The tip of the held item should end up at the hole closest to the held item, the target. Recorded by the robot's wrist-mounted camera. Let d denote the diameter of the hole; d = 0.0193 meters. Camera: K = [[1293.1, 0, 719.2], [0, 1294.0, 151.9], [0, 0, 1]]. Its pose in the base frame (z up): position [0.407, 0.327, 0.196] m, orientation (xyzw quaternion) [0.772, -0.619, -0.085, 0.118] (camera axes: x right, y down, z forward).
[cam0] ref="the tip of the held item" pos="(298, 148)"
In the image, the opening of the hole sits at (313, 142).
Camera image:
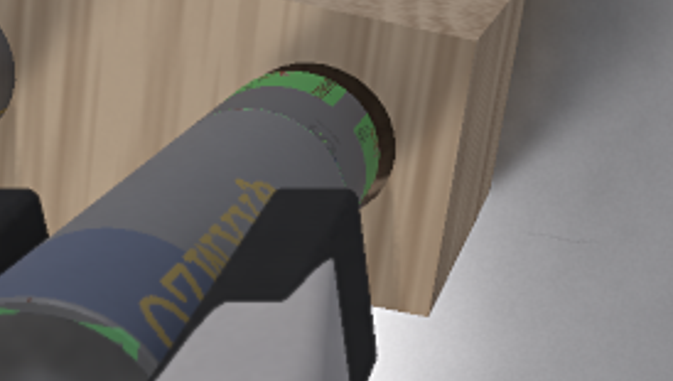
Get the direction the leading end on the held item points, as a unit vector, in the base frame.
[-0.01, 0.03, -1.00]
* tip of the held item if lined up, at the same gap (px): (299, 156)
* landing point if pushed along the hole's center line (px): (312, 134)
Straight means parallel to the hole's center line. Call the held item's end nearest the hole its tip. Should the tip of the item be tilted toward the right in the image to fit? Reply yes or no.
yes
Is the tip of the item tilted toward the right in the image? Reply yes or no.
no
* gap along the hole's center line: 5.8 mm
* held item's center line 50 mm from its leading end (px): (127, 333)
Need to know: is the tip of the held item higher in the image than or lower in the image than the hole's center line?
higher
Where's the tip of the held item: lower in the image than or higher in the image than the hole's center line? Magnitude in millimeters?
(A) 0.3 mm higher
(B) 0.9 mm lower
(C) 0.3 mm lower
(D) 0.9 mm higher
D
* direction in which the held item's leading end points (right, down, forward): [-0.05, -0.28, 0.96]
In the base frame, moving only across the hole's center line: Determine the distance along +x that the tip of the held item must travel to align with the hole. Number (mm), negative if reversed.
-0.9
